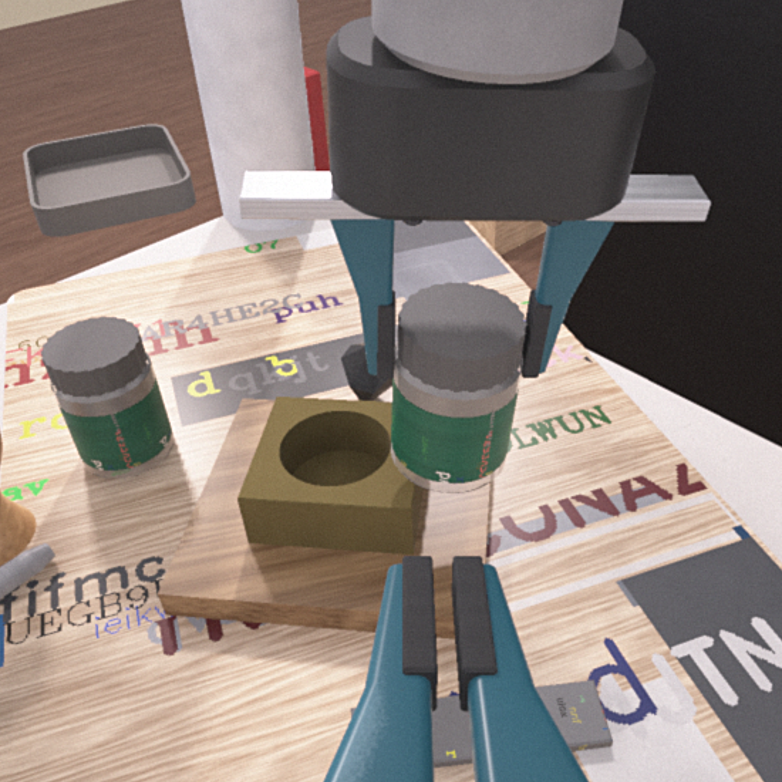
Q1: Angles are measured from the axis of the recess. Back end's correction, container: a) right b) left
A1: b
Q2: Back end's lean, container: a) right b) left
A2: a
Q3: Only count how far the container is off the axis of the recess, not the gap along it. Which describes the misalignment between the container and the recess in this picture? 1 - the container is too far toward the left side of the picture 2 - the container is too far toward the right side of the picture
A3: 2
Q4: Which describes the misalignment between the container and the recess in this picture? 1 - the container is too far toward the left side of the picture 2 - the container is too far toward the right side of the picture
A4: 2
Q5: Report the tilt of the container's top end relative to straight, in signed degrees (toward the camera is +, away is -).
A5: +3.5°
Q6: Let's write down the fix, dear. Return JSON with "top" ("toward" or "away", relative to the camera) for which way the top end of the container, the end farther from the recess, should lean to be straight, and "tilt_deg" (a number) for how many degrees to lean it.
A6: {"top": "away", "tilt_deg": 3.5}
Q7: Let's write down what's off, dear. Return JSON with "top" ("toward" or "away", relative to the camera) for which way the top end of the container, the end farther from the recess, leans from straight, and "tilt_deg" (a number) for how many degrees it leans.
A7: {"top": "toward", "tilt_deg": 3.5}
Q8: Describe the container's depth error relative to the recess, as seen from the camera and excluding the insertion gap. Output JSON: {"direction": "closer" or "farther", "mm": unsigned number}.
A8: {"direction": "closer", "mm": 18.6}
